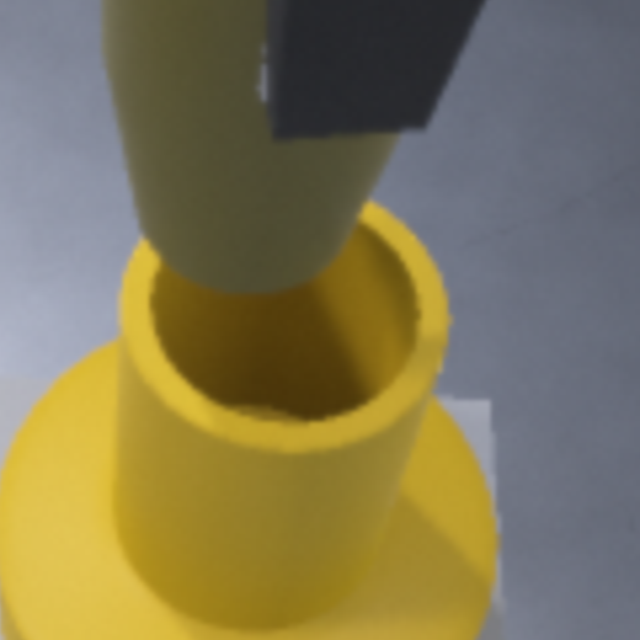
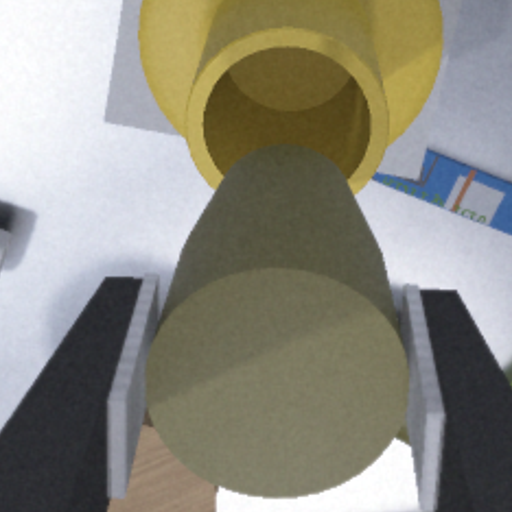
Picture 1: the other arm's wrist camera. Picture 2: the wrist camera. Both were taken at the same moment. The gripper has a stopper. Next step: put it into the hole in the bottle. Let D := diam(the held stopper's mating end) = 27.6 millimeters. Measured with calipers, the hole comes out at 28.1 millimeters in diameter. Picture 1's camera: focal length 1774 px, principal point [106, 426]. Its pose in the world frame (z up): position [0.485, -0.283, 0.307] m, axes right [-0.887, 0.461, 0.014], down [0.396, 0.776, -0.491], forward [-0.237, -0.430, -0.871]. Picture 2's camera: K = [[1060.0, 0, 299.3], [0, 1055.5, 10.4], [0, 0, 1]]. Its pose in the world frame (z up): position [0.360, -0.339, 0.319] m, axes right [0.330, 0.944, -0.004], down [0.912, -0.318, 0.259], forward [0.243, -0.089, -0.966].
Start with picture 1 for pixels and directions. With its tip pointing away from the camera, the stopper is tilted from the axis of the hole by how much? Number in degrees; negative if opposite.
0.0

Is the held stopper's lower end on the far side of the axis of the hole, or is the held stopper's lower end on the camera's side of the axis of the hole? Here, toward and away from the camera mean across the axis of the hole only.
Camera's side

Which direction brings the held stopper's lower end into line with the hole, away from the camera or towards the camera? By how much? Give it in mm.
Away, 1.7 mm
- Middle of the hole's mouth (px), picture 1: [285, 305]
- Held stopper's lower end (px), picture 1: [244, 202]
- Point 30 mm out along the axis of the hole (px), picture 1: [319, 120]
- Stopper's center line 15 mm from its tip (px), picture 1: [258, 99]
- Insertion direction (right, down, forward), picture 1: [-0.01, 0.49, 0.87]
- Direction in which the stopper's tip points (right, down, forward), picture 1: [-0.01, 0.49, 0.87]
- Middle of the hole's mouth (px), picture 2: [287, 126]
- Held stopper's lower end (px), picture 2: [284, 207]
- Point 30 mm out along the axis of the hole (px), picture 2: [283, 205]
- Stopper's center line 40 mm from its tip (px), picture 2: [278, 360]
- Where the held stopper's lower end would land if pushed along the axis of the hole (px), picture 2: [286, 158]
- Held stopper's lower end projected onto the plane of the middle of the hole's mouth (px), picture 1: [229, 311]
